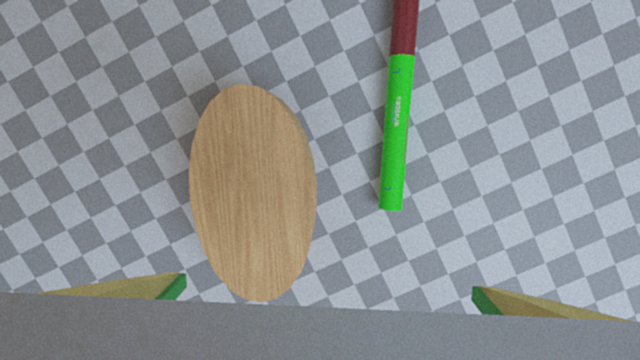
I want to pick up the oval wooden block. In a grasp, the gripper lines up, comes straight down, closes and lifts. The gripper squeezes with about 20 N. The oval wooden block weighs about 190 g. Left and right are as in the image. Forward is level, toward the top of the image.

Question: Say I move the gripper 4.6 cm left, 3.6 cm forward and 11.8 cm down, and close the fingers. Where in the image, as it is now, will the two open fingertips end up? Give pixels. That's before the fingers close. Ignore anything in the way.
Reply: (188, 149) and (335, 154)

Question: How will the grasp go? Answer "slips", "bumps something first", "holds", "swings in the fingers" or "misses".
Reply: holds

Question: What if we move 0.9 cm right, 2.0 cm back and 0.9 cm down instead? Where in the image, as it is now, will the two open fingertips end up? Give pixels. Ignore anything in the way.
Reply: (224, 318) and (482, 331)

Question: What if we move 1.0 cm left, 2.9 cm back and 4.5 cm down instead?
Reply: (208, 294) and (410, 303)
